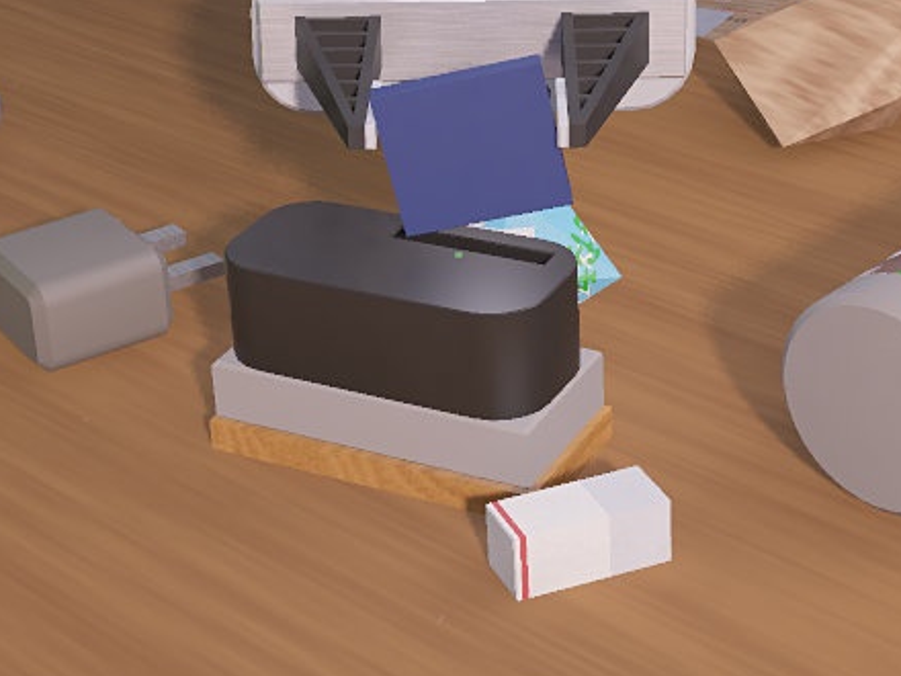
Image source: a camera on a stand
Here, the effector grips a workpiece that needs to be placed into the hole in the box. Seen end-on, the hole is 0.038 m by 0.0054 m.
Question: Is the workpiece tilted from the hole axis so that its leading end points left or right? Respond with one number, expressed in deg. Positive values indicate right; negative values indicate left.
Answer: +10

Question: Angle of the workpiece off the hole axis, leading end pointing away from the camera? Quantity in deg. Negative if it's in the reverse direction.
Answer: +4

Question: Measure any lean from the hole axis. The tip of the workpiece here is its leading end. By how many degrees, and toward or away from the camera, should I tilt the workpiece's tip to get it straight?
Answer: 4 degrees, toward the camera.

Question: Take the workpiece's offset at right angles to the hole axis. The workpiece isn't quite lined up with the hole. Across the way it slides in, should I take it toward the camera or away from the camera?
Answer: toward

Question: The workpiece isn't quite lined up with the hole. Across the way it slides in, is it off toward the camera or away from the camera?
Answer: away

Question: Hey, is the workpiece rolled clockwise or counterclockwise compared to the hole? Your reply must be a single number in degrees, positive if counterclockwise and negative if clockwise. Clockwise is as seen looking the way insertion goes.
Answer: +26
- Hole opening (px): (471, 244)
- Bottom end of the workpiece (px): (489, 215)
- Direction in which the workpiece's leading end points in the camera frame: [0.26, 0.86, 0.44]
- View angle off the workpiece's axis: 62 deg
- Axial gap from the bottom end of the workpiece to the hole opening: 5.9 mm
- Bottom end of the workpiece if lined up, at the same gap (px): (469, 220)
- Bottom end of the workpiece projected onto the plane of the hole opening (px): (490, 239)
